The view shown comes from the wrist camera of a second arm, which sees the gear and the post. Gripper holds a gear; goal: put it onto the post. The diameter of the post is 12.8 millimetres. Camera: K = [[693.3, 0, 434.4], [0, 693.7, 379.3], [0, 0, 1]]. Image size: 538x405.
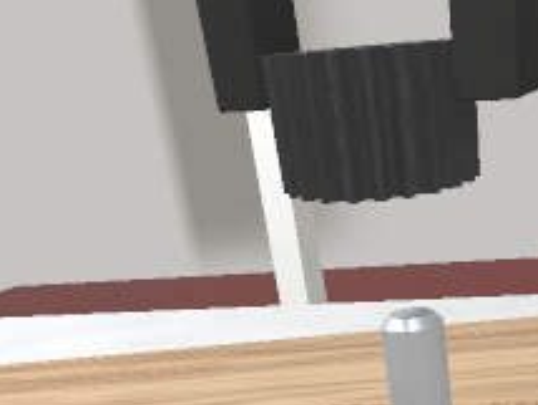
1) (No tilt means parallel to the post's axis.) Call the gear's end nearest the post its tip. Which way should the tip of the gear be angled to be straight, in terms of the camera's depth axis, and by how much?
Toward the camera, 6°
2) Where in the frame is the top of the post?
(411, 313)
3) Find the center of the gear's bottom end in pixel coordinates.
(382, 180)
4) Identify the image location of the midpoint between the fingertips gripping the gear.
(374, 101)
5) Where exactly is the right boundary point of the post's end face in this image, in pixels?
(432, 310)
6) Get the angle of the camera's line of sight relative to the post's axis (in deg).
75°
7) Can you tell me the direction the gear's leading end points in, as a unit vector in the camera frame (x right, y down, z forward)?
[0.08, 0.89, 0.45]
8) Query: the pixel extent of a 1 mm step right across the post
5.0
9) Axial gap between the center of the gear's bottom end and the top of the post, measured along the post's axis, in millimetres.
26 mm
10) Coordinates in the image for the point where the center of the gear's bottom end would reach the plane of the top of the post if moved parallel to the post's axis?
(399, 320)
